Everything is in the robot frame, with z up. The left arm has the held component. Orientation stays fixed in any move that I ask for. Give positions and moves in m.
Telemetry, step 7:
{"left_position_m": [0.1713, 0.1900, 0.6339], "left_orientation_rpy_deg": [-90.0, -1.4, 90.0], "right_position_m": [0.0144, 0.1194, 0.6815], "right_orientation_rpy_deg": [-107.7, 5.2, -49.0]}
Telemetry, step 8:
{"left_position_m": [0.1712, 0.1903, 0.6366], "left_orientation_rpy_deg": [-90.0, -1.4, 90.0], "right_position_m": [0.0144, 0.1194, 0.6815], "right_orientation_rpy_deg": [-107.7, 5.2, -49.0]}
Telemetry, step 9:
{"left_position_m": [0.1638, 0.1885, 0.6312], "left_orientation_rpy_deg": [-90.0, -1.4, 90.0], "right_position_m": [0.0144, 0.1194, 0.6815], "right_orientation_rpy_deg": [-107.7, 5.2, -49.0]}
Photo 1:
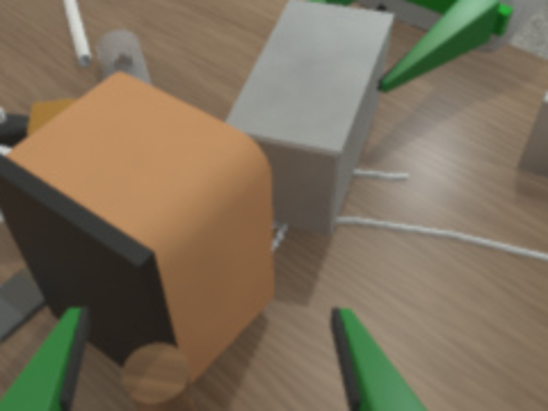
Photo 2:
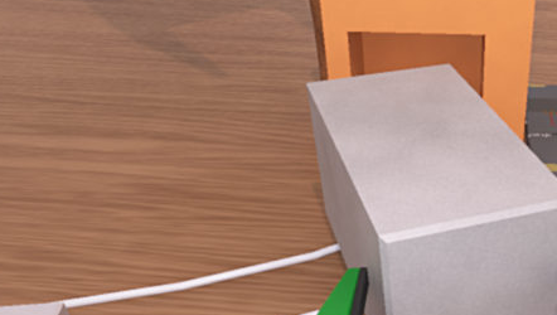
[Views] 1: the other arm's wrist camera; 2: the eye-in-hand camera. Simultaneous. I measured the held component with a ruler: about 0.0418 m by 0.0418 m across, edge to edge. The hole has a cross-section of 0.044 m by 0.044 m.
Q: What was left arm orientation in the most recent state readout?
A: [-90.0, -1.4, 90.0]
